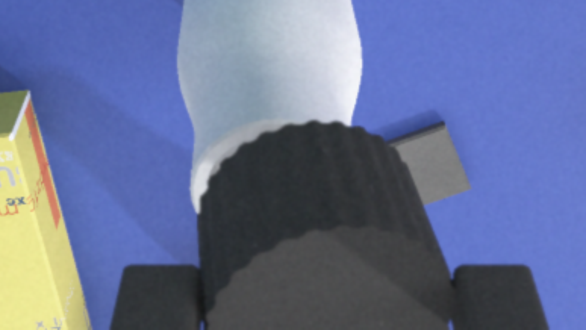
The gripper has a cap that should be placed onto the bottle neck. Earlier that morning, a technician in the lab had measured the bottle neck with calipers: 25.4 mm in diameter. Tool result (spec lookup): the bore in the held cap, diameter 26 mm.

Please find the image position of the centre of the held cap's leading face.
(307, 209)
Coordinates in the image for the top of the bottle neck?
(275, 190)
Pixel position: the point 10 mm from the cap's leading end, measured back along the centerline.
(320, 268)
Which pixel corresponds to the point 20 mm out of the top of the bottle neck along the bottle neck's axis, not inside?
(280, 303)
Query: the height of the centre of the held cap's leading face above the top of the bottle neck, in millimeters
10 mm
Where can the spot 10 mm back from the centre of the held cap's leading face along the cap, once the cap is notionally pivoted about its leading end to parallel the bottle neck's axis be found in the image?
(312, 268)
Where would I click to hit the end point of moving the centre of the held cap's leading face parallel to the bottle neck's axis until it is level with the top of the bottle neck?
(302, 157)
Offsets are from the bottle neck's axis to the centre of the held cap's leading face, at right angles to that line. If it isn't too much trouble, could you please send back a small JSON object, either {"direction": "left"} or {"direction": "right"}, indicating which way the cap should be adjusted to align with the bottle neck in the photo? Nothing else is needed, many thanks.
{"direction": "left"}
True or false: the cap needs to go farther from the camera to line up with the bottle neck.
True
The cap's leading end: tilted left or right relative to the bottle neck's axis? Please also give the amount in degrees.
Left, 5.7°
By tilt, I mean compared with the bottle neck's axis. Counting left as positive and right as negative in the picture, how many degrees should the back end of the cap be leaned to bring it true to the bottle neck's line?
5.7°
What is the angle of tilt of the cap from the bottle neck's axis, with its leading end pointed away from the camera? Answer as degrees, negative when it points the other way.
-0.4
